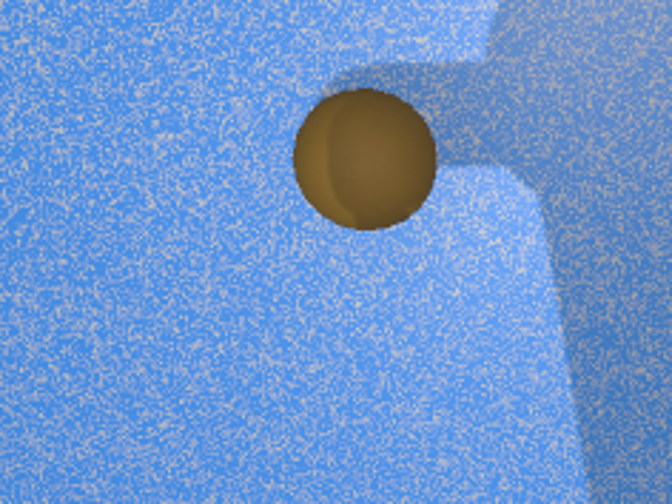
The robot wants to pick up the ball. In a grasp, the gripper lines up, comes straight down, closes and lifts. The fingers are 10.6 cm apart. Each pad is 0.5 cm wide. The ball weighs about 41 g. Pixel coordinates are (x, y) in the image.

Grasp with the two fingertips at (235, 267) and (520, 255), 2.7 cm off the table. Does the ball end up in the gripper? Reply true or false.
false
